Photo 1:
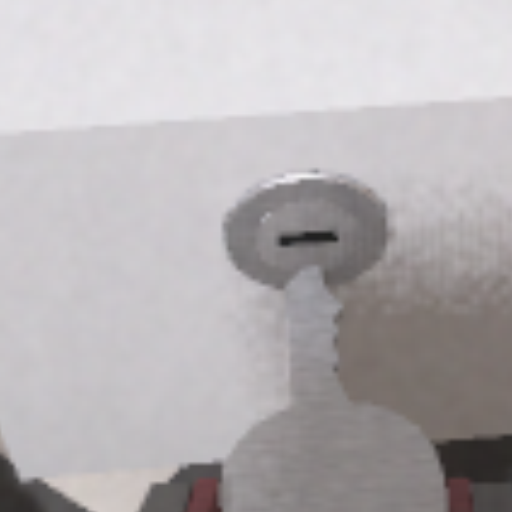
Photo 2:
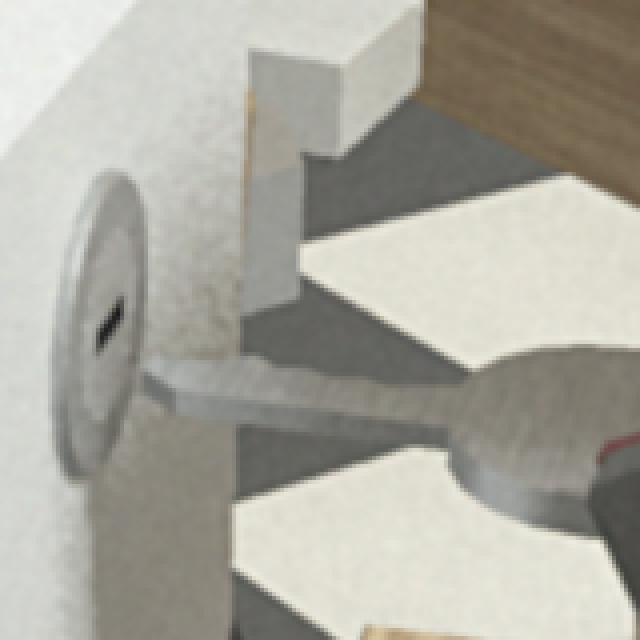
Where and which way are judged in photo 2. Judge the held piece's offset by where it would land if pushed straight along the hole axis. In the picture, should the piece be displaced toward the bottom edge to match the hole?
No
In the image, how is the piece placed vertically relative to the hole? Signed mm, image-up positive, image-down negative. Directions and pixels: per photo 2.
-3 mm
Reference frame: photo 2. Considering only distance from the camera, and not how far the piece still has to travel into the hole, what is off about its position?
It is too far from the camera
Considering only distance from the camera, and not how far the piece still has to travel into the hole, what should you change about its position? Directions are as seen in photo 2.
Move it closer to the camera
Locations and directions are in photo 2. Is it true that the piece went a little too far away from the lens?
Yes
